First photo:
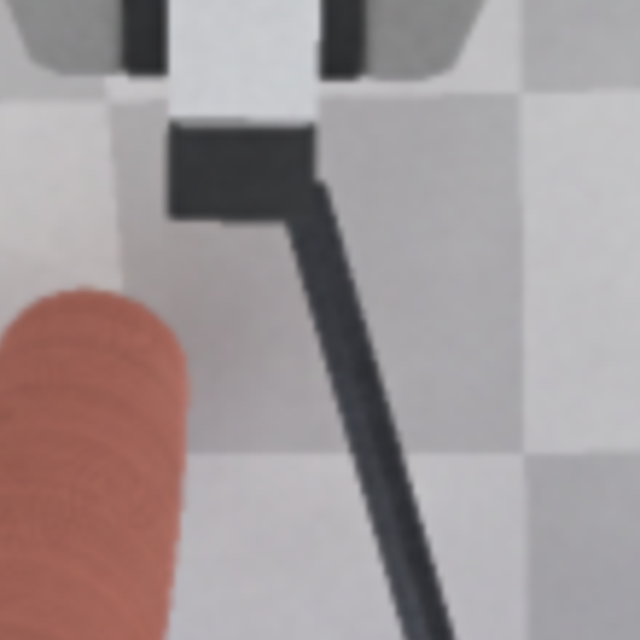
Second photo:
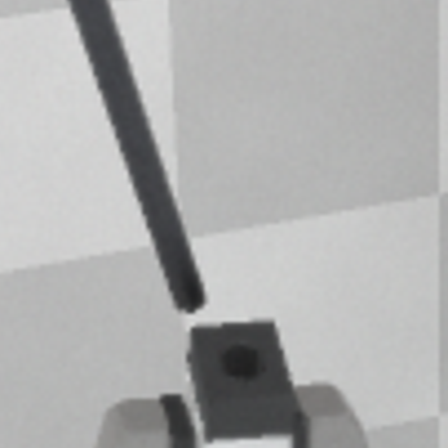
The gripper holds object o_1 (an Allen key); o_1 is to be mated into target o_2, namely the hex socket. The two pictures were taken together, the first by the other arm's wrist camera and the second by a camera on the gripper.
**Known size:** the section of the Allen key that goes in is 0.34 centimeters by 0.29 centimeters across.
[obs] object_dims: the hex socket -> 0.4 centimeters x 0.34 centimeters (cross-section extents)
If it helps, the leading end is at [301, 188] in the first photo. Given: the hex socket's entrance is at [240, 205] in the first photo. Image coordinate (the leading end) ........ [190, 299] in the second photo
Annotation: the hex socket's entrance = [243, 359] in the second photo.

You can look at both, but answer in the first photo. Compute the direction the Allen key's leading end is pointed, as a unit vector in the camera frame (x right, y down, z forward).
[-0.27, -0.96, -0.08]
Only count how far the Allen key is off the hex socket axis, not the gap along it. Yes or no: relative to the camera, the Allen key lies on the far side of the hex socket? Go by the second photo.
Yes
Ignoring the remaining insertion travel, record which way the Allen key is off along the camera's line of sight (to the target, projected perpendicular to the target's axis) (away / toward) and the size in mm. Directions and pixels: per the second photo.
Away, 5.0 mm
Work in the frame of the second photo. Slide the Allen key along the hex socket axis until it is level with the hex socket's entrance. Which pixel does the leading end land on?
[190, 303]
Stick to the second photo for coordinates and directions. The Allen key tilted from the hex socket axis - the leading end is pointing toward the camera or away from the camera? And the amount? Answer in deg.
Away, 6°
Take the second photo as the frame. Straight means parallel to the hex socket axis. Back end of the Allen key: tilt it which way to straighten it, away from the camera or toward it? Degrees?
Away from the camera, 6°
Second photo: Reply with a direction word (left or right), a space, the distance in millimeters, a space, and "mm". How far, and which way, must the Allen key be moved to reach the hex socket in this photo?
right 5.3 mm
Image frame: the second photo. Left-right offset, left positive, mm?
5.3 mm
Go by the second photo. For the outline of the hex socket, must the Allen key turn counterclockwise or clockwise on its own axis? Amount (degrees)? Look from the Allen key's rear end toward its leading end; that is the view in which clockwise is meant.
Can't tell exactly from this view: somewhere between 7° clockwise and 25° counterclockwise. A closer look or another angle would help.
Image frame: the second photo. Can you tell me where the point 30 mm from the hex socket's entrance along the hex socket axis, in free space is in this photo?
[276, 109]
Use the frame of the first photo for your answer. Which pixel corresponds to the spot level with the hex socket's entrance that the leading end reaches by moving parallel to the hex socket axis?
[301, 180]
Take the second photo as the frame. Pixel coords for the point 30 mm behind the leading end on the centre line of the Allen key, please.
[114, 75]
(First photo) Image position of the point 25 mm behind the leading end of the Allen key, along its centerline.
[417, 595]
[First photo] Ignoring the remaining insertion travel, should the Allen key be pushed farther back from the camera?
No.
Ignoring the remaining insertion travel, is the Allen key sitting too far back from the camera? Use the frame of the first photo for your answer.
Yes.
